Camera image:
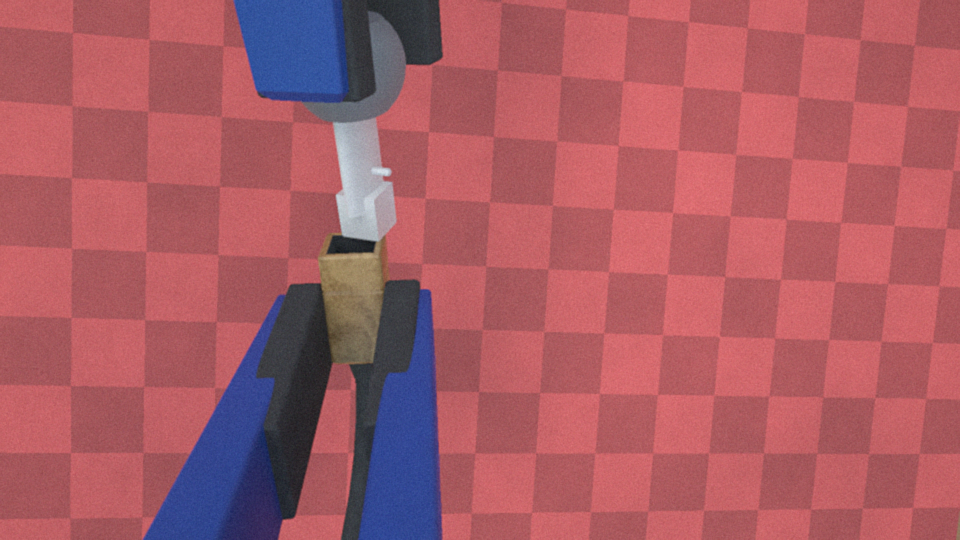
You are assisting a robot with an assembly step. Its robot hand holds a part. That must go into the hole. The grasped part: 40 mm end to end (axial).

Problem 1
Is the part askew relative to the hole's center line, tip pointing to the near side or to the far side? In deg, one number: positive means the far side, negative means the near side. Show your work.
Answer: Tip at (370, 229)
20 mm back along its center line: (357, 133)
If it were straight, that would be at (360, 130)
The difference has a component of 2.5 px to the near side
At about 1.49 px/mm, that's 2.5 / 1.49 = 1.7 mm
Its back end leans asin(1.7 / 20) = 5° that way, so its tip points to the far side
So: +5

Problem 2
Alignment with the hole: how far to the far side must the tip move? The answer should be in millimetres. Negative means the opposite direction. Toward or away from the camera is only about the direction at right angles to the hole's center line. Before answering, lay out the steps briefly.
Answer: Tip at (370, 229), hole at (352, 243)
Gap along the axis ≈ 0.5 mm
Pushed straight in, it lands at (370, 232)
Its miss has a component of 9.6 px to the far side
Scale that way ≈ 2.06 px/mm
Offset = 9.6 / 2.06 = 4.7 mm
So: -4.7

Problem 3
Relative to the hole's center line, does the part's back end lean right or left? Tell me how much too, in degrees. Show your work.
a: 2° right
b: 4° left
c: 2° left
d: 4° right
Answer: Tip at (370, 229)
20 mm back along its center line: (357, 133)
If it were straight, that would be at (360, 130)
The difference has a component of 3.6 px left
At about 5.51 px/mm, that's 3.6 / 5.51 = 0.7 mm
Its back end leans asin(0.7 / 20) = 2° that way, so its tip points right
So: c

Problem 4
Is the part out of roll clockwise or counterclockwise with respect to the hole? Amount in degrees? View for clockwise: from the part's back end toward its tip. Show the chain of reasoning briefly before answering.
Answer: Across its tip, its midline runs from (352, 227) to (388, 232)
Matched to the hole, that would run from (349, 230) to (390, 228)
So it's rolled about 22° clockwise
So: Clockwise, 22°

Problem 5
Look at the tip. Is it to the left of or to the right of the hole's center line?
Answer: Right

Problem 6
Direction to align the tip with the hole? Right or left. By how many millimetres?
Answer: Left, 3.6 mm
